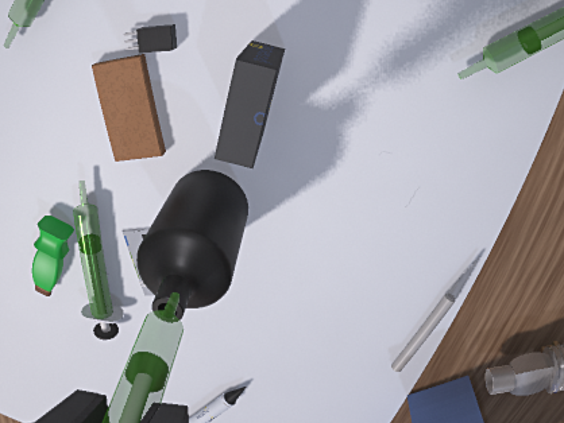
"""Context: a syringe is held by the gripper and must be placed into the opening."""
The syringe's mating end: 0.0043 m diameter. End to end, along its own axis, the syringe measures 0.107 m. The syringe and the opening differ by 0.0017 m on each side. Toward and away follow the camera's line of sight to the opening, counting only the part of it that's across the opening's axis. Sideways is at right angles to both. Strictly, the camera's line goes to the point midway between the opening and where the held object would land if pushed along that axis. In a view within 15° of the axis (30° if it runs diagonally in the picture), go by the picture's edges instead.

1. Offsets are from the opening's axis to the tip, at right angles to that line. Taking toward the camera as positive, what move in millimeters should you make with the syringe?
-8.9 mm
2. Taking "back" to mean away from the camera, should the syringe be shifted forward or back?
back
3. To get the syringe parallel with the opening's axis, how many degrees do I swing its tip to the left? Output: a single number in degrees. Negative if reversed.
0
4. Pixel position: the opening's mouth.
(167, 310)
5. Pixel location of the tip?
(175, 295)
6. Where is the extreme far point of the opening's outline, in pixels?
(164, 317)
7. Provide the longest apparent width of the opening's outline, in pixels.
20 px
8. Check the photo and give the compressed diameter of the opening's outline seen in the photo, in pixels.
14 px
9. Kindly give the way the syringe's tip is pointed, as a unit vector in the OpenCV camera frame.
[0.00, -0.36, 0.93]
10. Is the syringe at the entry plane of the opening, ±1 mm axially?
Yes
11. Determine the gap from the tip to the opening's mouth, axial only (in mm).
0.1 mm
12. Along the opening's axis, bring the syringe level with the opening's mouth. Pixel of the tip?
(175, 295)
